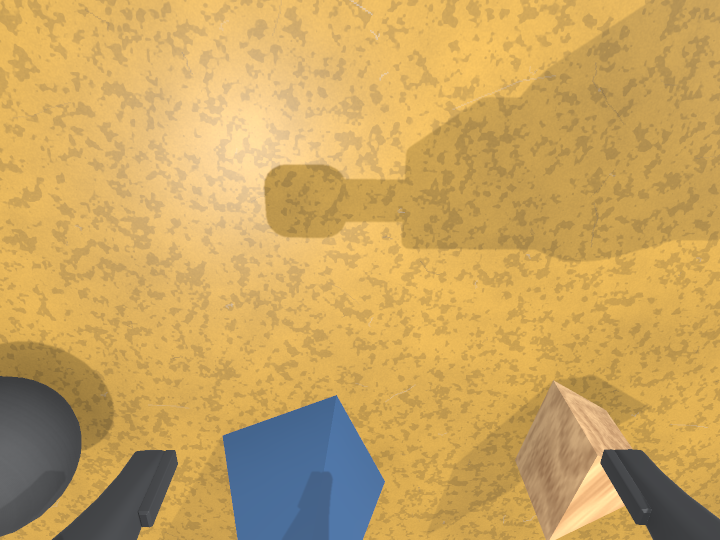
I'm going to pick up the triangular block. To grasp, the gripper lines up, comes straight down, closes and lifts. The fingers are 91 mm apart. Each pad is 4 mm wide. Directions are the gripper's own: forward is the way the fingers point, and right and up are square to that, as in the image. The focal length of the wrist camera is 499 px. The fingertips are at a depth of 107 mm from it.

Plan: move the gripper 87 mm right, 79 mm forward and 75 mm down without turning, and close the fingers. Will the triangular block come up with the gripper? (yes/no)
yes

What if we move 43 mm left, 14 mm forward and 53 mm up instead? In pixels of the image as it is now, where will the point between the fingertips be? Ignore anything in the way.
[173, 198]

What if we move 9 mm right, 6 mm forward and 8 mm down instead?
[425, 461]

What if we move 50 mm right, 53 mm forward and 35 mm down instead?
[523, 413]

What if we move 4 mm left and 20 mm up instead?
[373, 380]

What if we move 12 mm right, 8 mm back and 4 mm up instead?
[457, 472]

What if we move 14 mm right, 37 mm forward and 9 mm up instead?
[433, 328]
